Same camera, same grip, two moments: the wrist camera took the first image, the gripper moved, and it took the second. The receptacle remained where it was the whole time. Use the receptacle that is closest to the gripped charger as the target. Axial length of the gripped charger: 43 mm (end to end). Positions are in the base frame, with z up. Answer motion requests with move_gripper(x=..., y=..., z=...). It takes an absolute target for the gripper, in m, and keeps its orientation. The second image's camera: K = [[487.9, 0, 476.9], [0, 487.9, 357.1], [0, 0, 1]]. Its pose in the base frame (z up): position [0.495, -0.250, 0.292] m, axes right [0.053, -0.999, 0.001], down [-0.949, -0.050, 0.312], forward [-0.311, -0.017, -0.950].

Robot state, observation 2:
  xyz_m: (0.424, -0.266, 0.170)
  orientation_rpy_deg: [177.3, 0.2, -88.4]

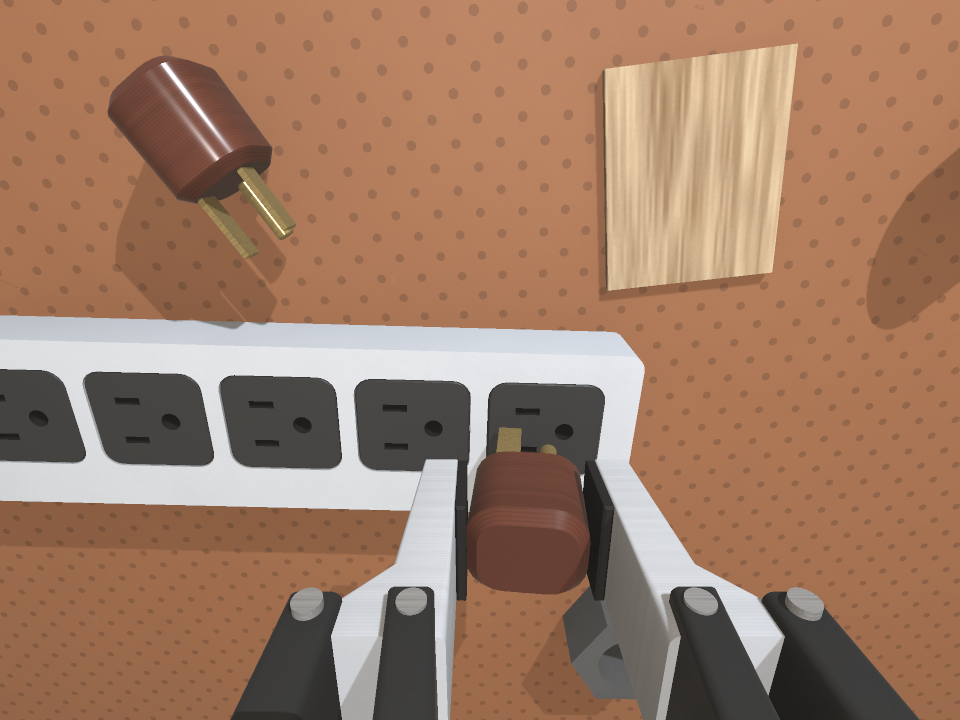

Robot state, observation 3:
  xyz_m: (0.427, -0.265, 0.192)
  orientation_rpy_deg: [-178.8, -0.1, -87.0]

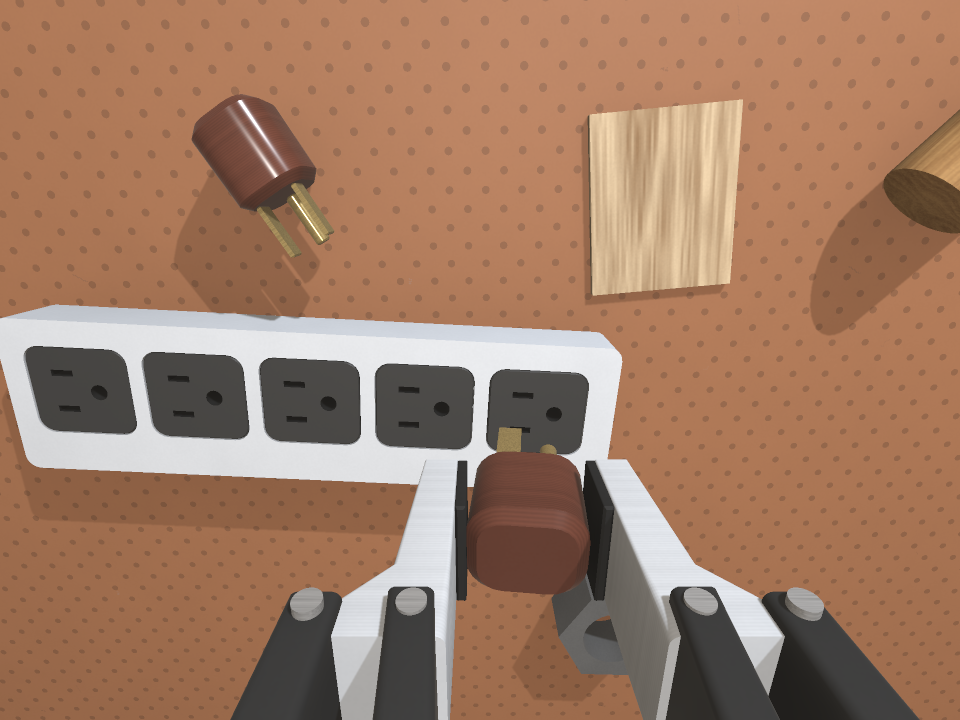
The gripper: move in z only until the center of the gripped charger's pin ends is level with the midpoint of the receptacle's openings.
move_gripper(x=0.427, y=-0.265, z=0.167)

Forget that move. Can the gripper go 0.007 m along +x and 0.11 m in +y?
move_gripper(x=0.434, y=-0.155, z=0.192)
